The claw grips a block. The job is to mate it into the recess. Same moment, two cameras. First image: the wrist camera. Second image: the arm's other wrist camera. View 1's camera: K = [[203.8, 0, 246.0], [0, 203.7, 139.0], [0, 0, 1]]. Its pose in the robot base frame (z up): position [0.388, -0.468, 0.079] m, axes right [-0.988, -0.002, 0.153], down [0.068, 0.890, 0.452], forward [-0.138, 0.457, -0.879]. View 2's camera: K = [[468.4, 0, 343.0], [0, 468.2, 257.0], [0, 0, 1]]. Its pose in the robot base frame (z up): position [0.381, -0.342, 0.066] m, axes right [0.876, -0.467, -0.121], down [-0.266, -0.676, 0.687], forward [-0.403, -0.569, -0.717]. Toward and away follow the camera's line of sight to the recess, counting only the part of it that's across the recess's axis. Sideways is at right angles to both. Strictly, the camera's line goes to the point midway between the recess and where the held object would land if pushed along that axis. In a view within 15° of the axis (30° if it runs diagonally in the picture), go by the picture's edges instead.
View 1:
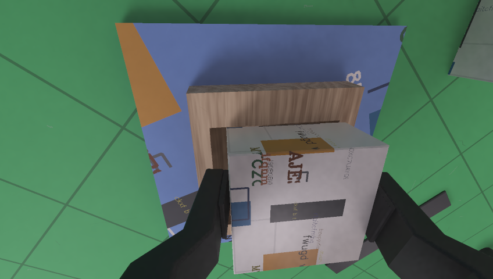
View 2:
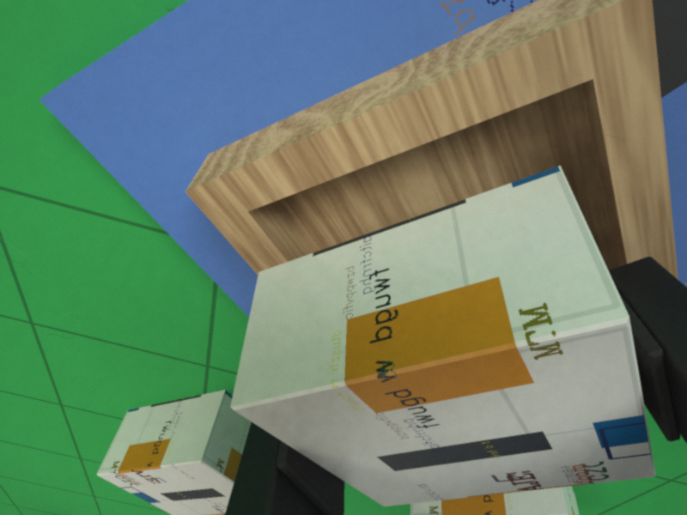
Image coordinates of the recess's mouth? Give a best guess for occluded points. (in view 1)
[273, 178]

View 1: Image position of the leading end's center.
[283, 176]

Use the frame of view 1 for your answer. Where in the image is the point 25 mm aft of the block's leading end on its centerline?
[303, 214]

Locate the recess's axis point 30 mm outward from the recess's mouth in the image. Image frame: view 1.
[295, 229]

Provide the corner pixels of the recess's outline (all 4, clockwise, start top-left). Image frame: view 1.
[209, 128], [339, 120], [318, 213], [218, 226]

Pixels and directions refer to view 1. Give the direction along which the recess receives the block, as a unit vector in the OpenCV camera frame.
[-0.15, -0.45, 0.88]

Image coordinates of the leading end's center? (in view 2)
[444, 310]

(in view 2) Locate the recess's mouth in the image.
[454, 275]

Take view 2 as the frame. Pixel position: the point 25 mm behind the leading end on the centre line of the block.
[462, 440]

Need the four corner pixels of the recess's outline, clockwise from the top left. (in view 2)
[247, 211], [593, 78], [639, 333], [381, 379]

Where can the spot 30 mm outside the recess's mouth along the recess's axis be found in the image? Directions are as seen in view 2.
[464, 423]

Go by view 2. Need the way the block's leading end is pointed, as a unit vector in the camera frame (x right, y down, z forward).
[0.04, -0.74, 0.68]

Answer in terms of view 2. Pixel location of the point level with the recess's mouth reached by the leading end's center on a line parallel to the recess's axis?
[443, 292]

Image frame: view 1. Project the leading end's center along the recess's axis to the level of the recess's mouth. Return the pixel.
[280, 170]

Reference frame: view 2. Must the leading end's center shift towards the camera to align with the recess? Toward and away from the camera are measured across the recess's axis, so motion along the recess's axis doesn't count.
Yes

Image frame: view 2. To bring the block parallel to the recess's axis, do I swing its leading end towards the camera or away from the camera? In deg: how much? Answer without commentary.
Away, 4°

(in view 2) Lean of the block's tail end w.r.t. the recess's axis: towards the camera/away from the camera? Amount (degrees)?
Away, 4°

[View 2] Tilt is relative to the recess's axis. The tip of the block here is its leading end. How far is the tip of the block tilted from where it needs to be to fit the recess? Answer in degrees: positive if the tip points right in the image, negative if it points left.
-4°

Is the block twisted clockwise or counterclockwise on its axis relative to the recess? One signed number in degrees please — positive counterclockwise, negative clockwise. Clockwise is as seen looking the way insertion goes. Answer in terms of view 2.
0
